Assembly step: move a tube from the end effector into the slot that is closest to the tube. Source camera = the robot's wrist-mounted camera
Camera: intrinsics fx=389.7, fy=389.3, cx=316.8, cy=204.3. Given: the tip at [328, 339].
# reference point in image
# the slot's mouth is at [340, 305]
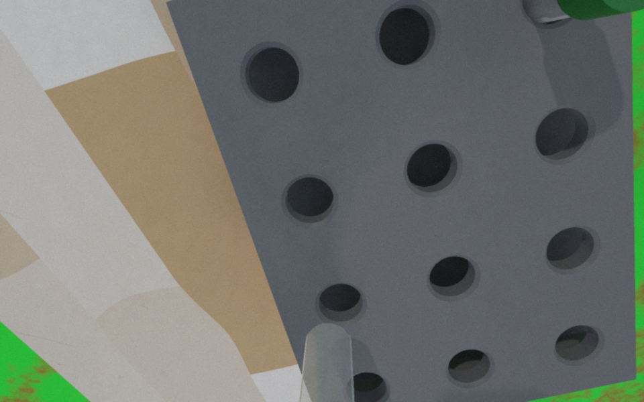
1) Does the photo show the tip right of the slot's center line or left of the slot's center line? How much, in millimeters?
4.5 mm left
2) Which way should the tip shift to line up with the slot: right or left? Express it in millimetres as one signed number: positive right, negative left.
4.5
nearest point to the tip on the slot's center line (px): [343, 333]
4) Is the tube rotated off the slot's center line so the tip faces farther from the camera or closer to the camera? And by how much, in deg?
1° closer
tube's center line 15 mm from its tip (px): [327, 379]
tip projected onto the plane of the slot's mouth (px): [327, 310]
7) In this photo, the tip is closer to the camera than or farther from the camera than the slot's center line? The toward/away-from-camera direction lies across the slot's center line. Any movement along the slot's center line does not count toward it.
farther
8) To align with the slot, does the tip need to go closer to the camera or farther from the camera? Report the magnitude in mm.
1.9 mm closer
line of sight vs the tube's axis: 40°
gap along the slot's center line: 14.6 mm
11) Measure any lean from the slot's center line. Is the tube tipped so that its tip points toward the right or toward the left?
Its tip points toward the right.
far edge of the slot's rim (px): [341, 323]
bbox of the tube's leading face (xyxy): [308, 323, 348, 356]
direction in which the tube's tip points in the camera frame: [0.05, -0.35, 0.93]
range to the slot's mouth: 13.2 cm
